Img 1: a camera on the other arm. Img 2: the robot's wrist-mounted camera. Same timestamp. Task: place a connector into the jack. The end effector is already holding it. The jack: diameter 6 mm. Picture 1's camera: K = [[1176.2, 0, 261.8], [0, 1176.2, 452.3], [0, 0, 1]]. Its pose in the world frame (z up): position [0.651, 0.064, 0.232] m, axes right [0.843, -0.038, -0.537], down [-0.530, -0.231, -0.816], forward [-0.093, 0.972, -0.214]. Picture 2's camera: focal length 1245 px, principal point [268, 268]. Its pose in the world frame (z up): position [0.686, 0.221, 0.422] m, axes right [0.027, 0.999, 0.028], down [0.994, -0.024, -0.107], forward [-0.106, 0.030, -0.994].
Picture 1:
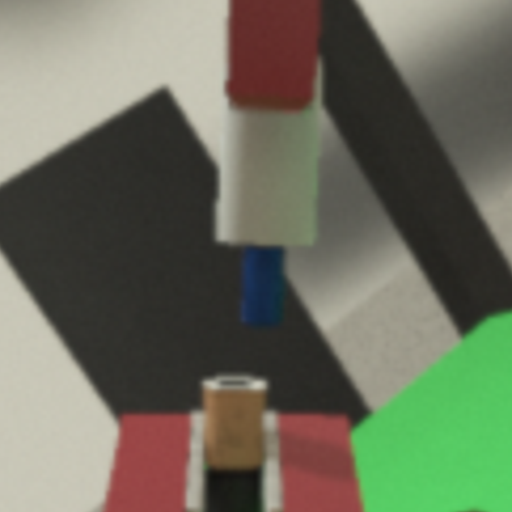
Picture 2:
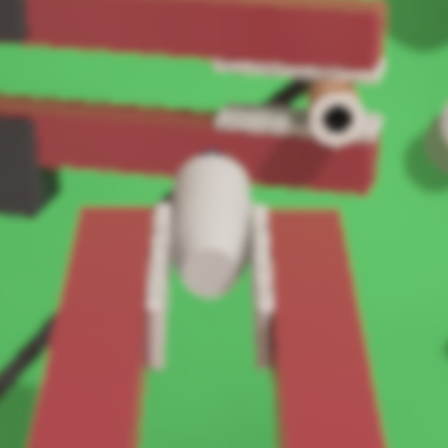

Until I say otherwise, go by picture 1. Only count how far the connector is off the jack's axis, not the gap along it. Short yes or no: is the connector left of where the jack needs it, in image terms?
No

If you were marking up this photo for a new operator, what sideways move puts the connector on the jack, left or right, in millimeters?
Left, 3.8 mm

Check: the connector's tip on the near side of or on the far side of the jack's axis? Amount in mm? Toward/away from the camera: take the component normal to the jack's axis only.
22.5 mm to the near side

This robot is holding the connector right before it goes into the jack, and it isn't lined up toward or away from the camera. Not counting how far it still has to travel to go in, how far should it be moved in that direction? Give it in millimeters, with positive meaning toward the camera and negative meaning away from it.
-22.5 mm

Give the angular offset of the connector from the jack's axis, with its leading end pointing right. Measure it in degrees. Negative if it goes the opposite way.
-2

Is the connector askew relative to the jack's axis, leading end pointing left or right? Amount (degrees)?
2° left
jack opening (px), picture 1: [235, 384]
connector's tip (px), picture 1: [262, 326]
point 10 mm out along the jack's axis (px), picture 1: [235, 318]
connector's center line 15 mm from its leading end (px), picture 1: [267, 210]
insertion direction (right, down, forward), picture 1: [-0.01, 0.97, 0.23]
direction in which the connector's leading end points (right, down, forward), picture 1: [-0.04, 0.97, 0.23]
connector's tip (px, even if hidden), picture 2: [211, 163]
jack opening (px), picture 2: [337, 119]
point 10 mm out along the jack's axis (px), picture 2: [342, 139]
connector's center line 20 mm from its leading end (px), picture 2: [211, 214]
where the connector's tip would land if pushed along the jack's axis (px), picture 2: [211, 138]
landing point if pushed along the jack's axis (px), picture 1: [261, 414]
